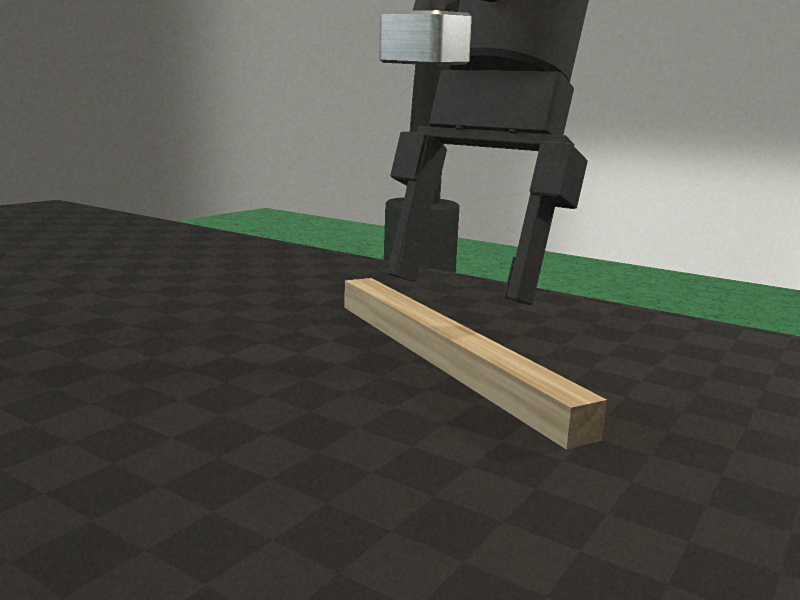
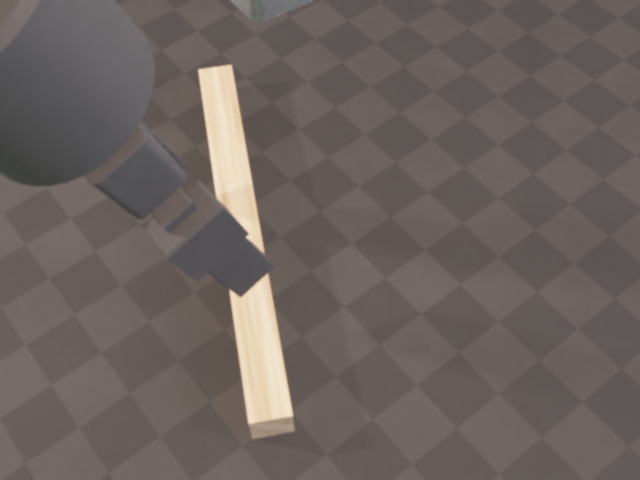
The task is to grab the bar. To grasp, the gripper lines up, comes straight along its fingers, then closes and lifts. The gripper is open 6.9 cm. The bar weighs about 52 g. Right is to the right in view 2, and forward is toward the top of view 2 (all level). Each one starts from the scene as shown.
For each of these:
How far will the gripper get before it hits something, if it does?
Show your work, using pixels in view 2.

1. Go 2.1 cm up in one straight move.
Path of the gripper's tip: (209, 225) to (203, 199)
Height above the table: 3.6 cm to 5.7 cm
Nothing is in the way.
Answer: All the way

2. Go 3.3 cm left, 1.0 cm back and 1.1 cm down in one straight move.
Path of the gripper's tip: (209, 225) to (145, 254)
Height above the table: 3.6 cm to 2.4 cm
Nothing is in the way.
Answer: All the way
